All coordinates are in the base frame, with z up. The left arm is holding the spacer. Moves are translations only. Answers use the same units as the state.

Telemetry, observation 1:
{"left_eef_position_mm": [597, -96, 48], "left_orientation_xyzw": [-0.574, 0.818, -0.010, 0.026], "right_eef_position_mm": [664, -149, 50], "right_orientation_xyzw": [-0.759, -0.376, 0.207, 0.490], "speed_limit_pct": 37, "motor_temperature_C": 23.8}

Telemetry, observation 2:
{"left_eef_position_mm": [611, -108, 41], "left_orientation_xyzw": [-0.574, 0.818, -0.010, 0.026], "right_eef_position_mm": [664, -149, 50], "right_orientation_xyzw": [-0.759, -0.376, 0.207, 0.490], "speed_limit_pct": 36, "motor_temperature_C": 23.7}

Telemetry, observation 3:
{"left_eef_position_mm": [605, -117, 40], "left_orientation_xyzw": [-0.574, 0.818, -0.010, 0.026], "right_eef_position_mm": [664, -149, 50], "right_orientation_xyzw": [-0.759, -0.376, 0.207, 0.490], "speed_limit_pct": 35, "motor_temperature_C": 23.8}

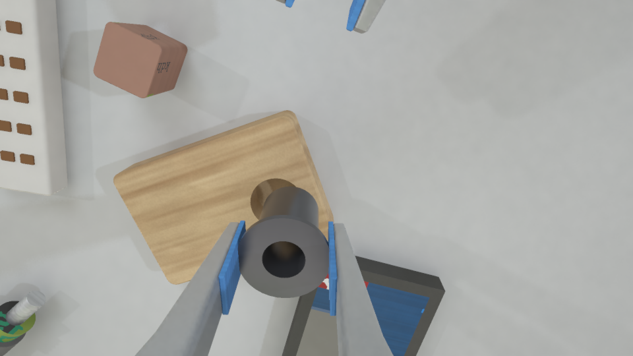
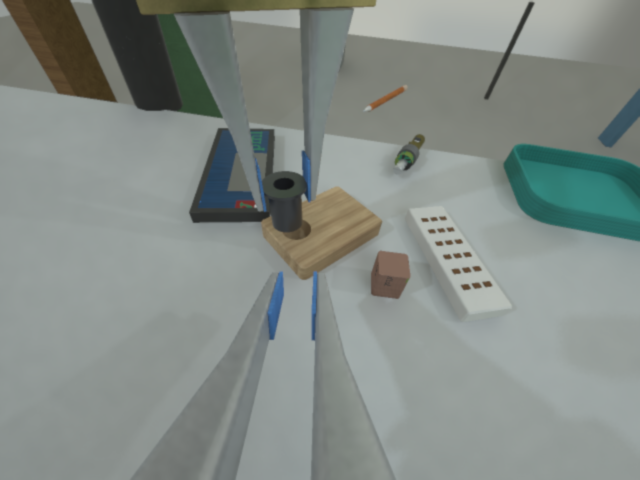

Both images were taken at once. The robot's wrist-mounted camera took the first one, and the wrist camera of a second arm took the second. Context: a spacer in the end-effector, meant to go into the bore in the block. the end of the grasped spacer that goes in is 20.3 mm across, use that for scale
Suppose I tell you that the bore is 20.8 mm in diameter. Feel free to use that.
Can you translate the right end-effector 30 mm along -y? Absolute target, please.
[664, -179, 50]
